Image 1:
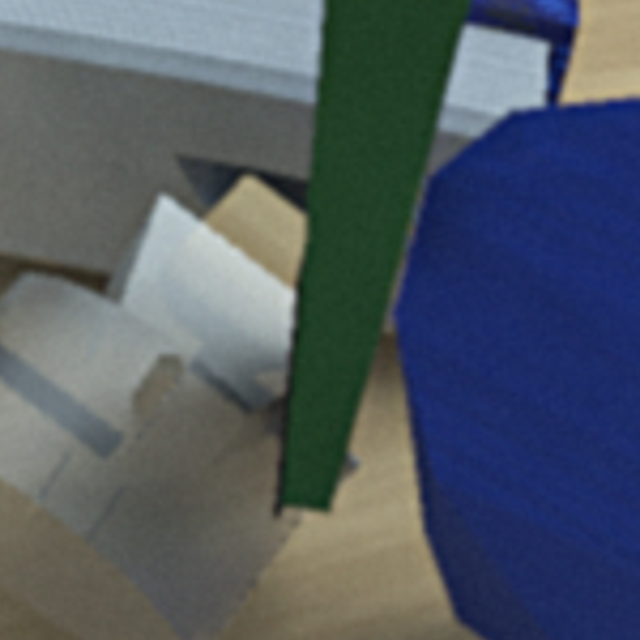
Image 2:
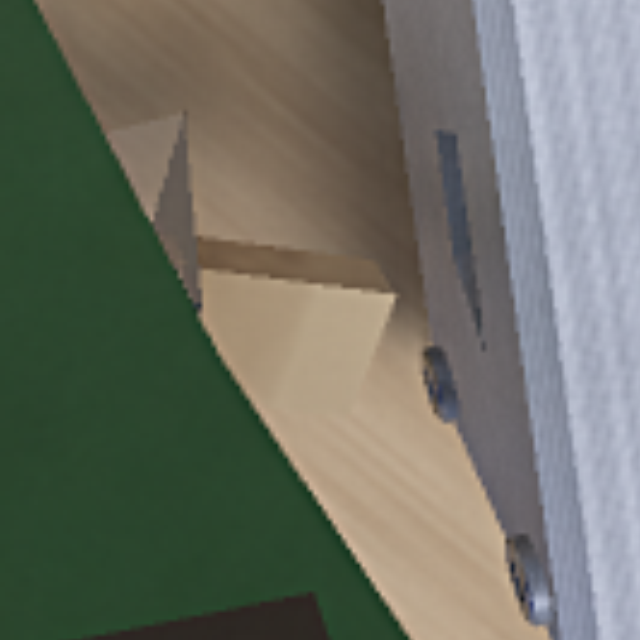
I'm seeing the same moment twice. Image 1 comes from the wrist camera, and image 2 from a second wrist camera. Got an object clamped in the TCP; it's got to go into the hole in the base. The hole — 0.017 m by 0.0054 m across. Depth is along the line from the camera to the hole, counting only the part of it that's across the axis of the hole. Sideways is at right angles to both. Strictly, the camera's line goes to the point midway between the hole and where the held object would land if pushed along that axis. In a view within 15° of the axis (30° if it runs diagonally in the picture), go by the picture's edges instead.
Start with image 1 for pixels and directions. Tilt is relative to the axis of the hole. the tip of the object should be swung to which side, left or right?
left
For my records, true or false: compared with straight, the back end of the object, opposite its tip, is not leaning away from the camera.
False
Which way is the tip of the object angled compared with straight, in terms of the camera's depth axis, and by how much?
Toward the camera, 6°
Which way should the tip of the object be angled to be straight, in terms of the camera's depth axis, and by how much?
Away from the camera, 6°
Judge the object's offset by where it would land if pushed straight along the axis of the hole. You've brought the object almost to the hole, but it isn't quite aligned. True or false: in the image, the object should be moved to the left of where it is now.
True
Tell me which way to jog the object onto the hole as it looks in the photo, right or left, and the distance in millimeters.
Left, 5.6 millimeters
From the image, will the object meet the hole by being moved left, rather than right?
Yes
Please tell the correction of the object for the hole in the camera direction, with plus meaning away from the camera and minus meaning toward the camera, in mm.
+2.0 mm
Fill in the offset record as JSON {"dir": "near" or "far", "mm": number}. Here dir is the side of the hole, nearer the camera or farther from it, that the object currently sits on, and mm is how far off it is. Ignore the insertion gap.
{"dir": "near", "mm": 2.0}
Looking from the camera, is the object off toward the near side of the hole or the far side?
Near side
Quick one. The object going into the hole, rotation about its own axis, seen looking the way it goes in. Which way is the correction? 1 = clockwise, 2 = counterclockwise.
2
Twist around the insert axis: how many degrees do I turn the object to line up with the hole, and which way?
21°, counterclockwise
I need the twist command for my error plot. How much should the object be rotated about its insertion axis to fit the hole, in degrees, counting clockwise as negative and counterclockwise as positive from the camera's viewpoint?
21°
